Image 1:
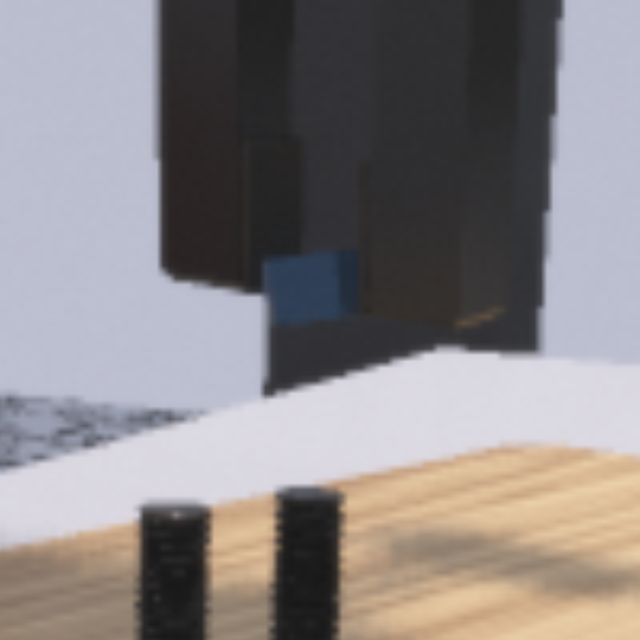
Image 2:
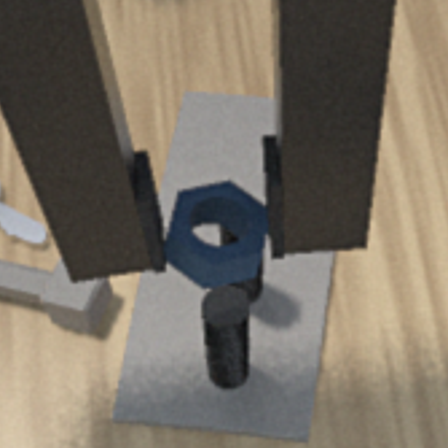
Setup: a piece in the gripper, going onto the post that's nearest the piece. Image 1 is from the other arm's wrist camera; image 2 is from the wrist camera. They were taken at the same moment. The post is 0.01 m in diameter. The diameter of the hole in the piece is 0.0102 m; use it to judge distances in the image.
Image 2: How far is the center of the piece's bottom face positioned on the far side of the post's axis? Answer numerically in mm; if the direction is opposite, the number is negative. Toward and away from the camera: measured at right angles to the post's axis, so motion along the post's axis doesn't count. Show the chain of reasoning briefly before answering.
Image 2: leading end at (212, 248), post at (225, 304)
Image 1: leading end at (331, 318), post at (310, 493)
Let g be the gap along the axis, d the offset away from image 2's camera, and s the offset to the right in image 2
s ≈ -1.7 mm
In image 2 it looks 10.3 mm out along the axis: 0.47 g + 0.88 d + 0.01 s = 10.3
In image 1 it looks 23.1 mm out along the axis: 0.98 g - 0.14 d + 0.11 s = 23.1
Solving: g = 23.6 mm, d = -0.9 mm
Answer: -0.9
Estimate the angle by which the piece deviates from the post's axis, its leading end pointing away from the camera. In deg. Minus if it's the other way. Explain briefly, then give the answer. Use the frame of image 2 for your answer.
Leading end at (212, 248)
10 mm back along its center line: (221, 215)
If it were straight, that would be at (210, 217)
The difference has a component of 1.4 px farther from the camera
At about 4.89 px/mm, that's 1.4 / 4.89 = 0.3 mm
Its top leans asin(0.3 / 10) = 2° that way, so its leading end points closer to the camera
Answer: -2
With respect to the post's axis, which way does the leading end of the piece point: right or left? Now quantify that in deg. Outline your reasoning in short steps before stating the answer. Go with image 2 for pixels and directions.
Leading end at (212, 248)
10 mm back along its center line: (221, 215)
If it were straight, that would be at (210, 217)
The difference has a component of 11.2 px right
At about 6.24 px/mm, that's 11.2 / 6.24 = 1.8 mm
Its top leans asin(1.8 / 10) = 10° that way, so its leading end points left
Answer: left, 10°
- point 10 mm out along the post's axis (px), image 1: (313, 419)
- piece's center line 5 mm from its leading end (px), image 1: (326, 280)
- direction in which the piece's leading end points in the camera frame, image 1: [0.12, 0.98, 0.16]
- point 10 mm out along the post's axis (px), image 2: (224, 280)
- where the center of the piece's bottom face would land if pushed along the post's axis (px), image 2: (216, 308)
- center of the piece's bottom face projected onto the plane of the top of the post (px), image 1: (323, 494)
